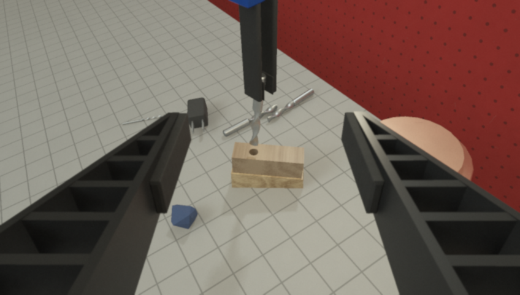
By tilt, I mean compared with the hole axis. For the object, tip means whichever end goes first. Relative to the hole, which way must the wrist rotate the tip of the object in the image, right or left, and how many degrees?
Right, 4 degrees
